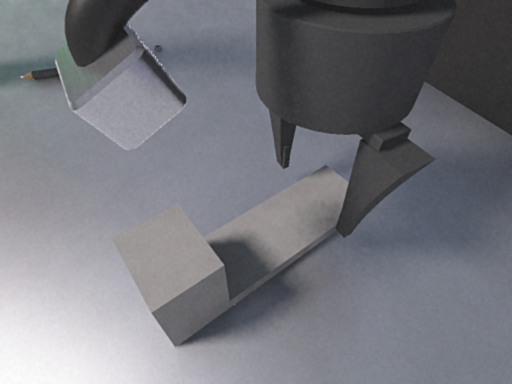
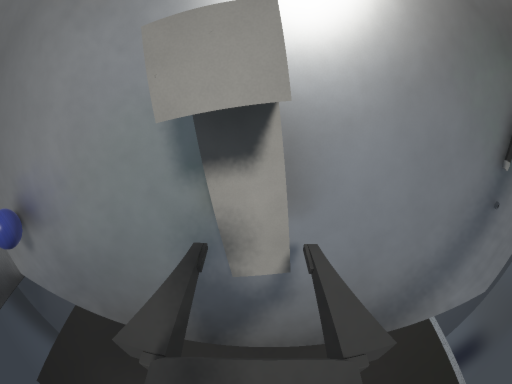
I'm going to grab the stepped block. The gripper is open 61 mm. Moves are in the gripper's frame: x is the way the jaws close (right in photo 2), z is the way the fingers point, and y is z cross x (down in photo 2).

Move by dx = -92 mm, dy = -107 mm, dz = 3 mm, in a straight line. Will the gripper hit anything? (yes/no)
yes
